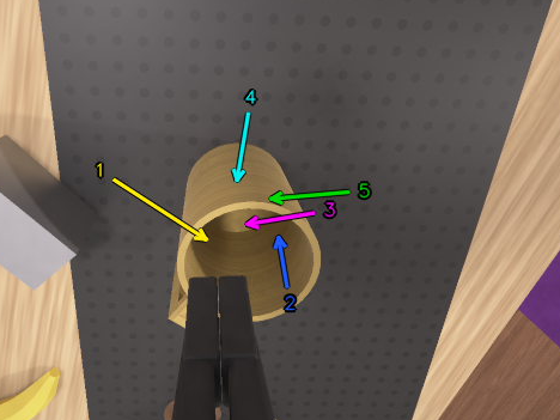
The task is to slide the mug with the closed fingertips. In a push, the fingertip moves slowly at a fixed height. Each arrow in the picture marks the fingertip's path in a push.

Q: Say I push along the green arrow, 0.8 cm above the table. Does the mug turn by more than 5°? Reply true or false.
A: false
